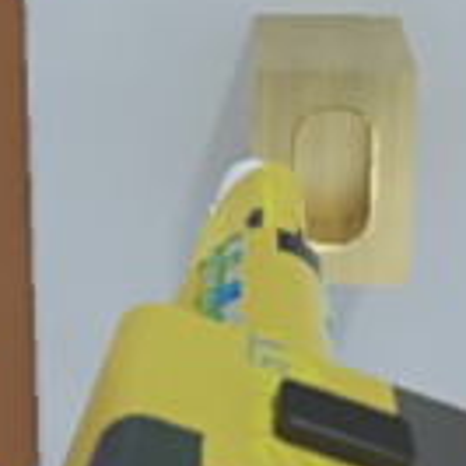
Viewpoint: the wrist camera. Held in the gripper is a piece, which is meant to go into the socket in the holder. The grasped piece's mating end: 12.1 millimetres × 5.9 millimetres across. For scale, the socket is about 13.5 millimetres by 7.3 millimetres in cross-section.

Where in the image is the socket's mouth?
(332, 180)

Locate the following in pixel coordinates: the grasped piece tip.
(242, 225)

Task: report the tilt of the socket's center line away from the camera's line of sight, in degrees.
19 deg

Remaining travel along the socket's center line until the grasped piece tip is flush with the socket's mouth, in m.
0.018 m

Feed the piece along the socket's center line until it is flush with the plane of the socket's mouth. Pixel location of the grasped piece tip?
(243, 156)

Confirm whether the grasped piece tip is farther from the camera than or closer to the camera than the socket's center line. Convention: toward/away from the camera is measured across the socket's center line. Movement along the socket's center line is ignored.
closer

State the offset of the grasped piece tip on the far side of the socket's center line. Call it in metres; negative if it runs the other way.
-0.003

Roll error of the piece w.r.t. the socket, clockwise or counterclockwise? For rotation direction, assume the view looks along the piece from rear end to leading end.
clockwise
